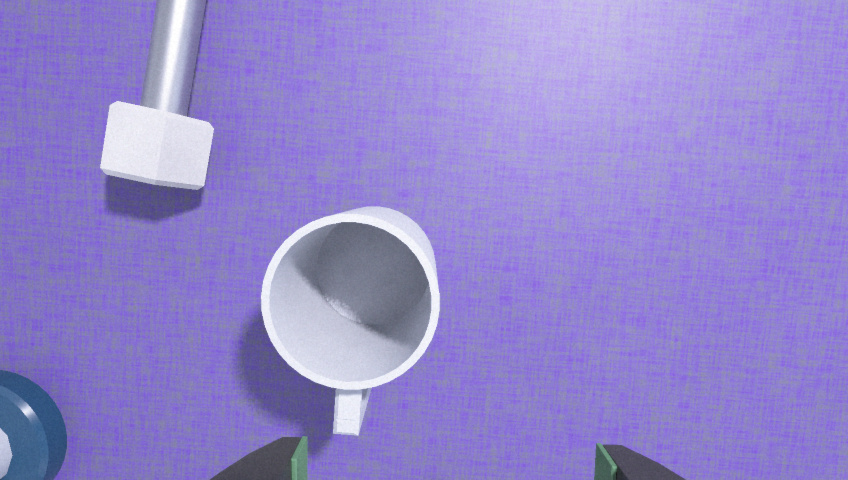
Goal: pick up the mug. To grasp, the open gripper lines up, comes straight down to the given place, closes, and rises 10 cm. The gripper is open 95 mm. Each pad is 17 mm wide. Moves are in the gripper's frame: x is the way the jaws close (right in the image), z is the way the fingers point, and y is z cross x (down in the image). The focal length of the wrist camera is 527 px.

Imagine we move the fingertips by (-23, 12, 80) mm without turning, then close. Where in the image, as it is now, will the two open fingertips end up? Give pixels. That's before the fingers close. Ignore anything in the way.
(296, 399) and (492, 404)

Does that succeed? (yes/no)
yes
